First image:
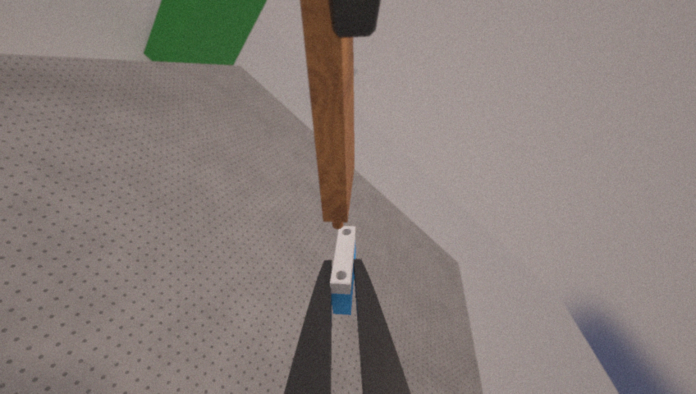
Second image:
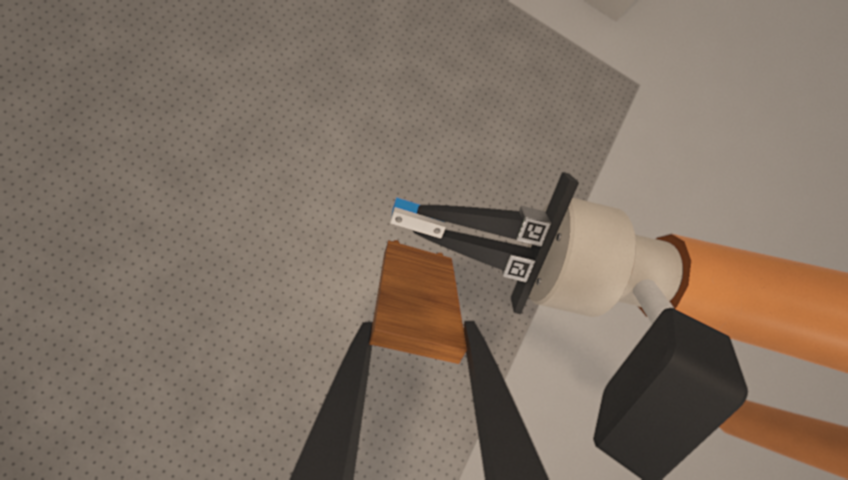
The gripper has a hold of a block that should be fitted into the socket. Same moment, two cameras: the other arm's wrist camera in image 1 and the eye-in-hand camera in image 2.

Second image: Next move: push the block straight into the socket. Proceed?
Yes. It's lined up and straight, so guide it straight in.
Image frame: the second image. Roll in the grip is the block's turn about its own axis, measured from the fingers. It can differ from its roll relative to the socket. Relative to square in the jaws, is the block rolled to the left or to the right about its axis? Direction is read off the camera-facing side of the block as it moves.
right
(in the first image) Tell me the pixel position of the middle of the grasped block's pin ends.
x=341, y=204
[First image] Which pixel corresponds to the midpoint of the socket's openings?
x=343, y=251
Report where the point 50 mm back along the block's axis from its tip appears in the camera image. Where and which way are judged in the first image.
x=335, y=72
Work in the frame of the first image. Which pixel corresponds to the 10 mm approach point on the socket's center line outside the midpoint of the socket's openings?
x=343, y=236
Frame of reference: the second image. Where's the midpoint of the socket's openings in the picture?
x=418, y=225
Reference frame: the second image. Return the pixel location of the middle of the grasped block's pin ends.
x=418, y=248
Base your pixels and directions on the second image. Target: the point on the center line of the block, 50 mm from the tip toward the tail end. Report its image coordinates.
x=418, y=308
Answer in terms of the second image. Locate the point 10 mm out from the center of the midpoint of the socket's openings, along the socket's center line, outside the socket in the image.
x=418, y=233
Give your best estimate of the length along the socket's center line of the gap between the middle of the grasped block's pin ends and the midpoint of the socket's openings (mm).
28.3 mm
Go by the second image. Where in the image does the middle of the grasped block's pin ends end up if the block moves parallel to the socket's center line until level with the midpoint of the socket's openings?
x=418, y=225
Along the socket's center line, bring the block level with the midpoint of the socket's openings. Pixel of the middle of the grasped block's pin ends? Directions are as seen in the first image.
x=343, y=251
